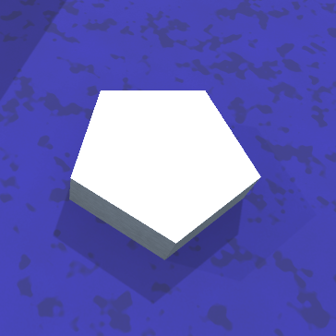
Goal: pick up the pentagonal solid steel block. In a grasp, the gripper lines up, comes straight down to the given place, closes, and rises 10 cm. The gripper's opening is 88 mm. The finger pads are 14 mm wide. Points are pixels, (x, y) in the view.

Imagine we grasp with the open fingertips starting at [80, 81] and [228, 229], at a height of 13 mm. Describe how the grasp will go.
It's held firmly, and lifts cleanly.
